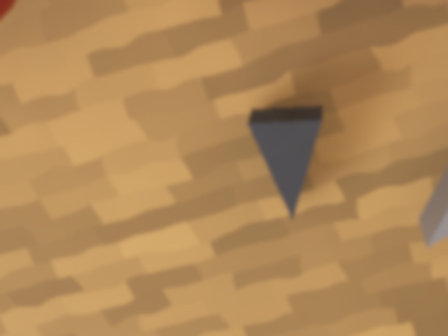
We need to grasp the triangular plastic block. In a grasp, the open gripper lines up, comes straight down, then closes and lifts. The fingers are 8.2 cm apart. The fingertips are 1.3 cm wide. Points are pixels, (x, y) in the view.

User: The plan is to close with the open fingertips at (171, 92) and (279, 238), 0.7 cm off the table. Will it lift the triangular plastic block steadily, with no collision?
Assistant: No.
